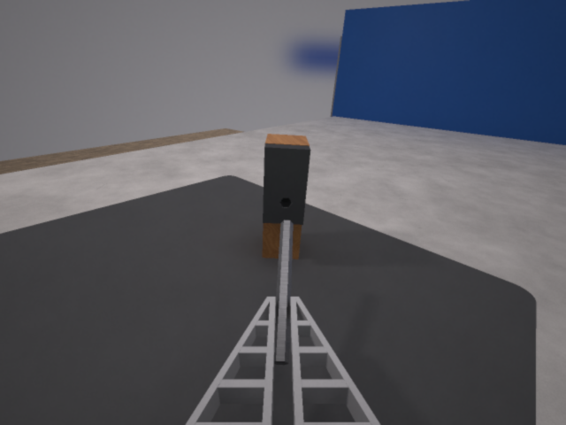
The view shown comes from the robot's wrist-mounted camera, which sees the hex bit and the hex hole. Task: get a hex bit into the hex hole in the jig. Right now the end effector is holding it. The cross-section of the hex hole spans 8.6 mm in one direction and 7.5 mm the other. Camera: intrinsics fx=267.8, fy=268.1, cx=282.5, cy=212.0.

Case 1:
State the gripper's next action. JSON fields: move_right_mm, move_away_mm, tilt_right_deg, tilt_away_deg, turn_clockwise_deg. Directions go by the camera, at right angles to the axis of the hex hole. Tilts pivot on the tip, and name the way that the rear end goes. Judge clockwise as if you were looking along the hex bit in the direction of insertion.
{"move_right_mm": -0.4, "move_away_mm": 0.5, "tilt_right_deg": 3, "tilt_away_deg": -25, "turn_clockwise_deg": 3}
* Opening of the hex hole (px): [285, 202]
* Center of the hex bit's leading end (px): [286, 222]
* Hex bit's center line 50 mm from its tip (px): [283, 300]
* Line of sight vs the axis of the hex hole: 24 deg
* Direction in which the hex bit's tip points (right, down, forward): [0.05, -0.79, 0.62]
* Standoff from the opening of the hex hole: 32.0 mm
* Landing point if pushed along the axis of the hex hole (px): [286, 202]
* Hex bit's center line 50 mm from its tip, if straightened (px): [288, 273]
